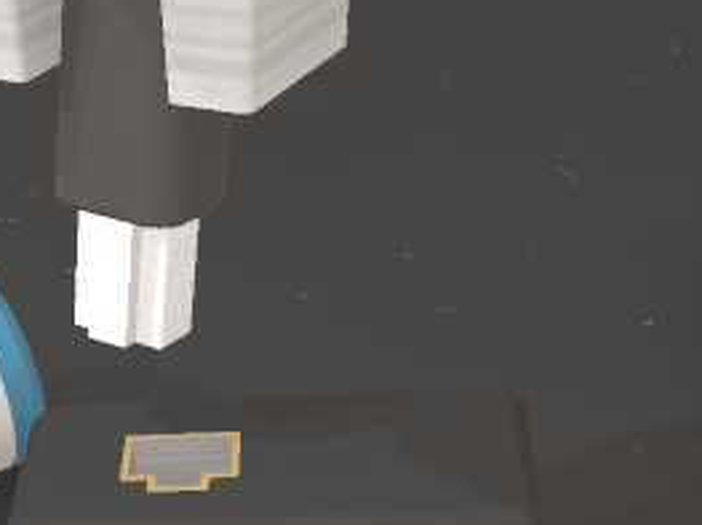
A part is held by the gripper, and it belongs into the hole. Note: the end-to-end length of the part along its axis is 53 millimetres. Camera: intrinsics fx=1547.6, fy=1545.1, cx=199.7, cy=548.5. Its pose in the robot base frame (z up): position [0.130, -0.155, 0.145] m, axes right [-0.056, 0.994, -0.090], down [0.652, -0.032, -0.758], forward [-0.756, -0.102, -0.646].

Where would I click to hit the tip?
[132, 329]
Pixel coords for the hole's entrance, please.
[181, 456]
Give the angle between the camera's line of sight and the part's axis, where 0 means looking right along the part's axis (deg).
68
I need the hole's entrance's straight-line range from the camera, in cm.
18.1 cm
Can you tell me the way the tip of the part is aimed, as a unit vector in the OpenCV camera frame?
[-0.08, 0.86, 0.50]
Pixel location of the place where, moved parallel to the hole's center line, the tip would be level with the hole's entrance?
[144, 418]
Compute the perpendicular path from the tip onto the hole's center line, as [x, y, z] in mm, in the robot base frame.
[7.9, 4.9, 0.0]
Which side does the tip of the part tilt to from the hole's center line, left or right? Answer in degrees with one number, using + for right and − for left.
-11
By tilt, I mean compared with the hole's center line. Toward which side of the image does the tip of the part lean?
Left
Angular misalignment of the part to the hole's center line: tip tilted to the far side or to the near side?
Near side
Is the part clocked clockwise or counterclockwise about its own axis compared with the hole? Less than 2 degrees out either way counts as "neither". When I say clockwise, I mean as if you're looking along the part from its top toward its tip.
Clockwise
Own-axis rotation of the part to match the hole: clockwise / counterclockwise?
Counterclockwise
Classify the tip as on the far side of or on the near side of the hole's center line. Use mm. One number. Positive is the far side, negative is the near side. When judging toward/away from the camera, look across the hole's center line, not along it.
8.5
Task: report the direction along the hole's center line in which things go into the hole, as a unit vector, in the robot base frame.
[0.00, 0.00, -1.00]
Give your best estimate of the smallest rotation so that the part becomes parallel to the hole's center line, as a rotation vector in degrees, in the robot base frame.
[9, 11, 0]
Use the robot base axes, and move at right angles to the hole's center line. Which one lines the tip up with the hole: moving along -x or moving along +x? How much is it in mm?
7.9 mm +x
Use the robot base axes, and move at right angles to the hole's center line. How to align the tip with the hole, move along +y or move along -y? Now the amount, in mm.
4.9 mm +y
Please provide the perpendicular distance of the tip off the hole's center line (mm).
9.3
